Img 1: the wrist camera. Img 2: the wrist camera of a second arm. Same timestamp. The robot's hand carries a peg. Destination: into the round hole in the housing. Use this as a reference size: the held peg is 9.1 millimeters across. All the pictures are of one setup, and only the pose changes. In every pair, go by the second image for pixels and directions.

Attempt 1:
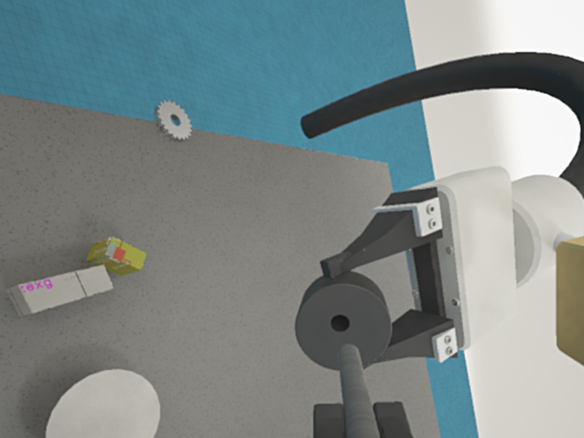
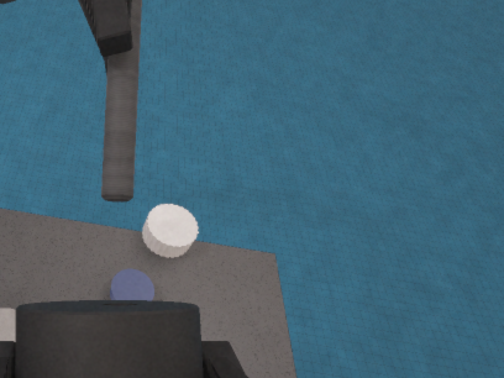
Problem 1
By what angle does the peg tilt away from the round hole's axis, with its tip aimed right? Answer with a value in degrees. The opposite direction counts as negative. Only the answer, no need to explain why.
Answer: -4
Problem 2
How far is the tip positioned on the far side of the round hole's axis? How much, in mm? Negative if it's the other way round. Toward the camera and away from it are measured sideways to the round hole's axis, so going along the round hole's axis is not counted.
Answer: -3.8
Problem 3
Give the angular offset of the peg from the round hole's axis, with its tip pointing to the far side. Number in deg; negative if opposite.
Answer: 4
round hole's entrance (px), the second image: (120, 304)
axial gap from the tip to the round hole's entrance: 29.3 mm

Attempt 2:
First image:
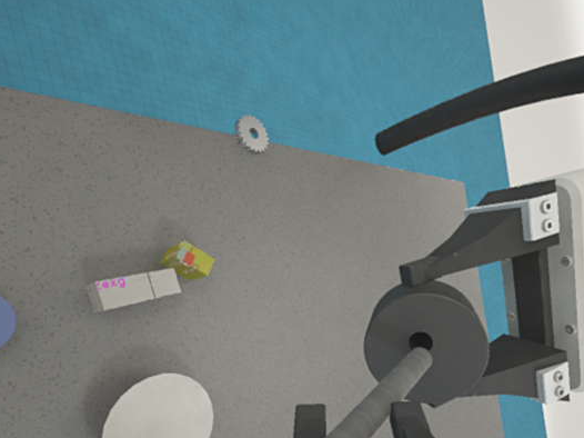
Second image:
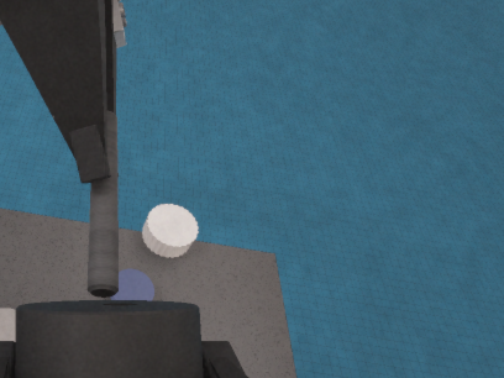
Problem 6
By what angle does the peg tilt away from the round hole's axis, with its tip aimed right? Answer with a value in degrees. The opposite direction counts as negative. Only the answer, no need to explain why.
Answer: -1
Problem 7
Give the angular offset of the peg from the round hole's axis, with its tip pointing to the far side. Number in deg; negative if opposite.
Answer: -22
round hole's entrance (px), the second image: (120, 304)
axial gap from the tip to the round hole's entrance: 3.1 mm

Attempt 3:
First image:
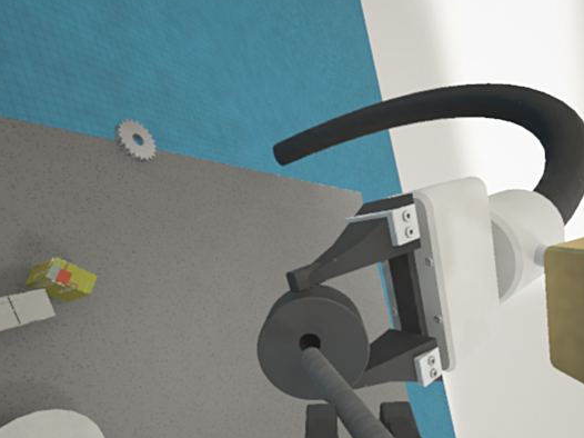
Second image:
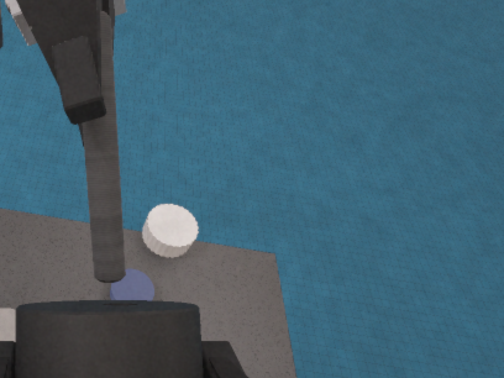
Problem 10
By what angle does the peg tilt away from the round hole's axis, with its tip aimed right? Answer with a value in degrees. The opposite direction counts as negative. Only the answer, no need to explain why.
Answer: 2
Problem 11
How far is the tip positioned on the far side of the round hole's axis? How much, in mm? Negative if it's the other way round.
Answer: 0.2
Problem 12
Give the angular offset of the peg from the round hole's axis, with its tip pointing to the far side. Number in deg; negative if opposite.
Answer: 20
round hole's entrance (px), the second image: (120, 304)
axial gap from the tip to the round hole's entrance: 7.3 mm

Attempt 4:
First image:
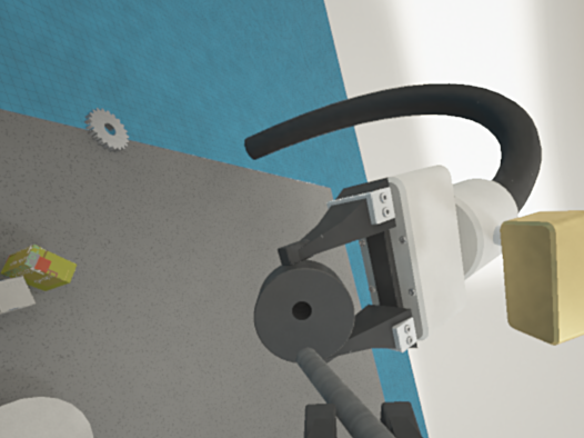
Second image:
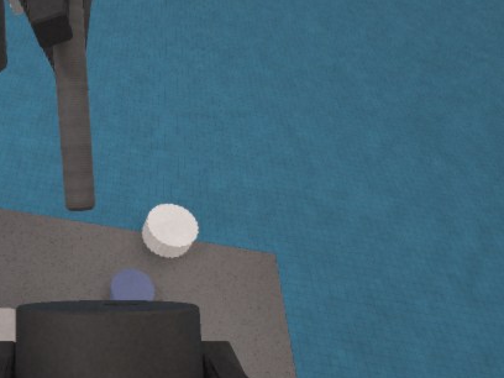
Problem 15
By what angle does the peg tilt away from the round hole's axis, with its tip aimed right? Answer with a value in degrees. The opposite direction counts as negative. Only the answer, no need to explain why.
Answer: 2
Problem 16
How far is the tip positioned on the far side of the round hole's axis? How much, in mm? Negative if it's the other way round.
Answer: 1.6
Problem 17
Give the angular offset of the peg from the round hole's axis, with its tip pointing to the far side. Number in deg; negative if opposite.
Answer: 17
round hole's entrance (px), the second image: (120, 304)
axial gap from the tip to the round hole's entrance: 27.9 mm
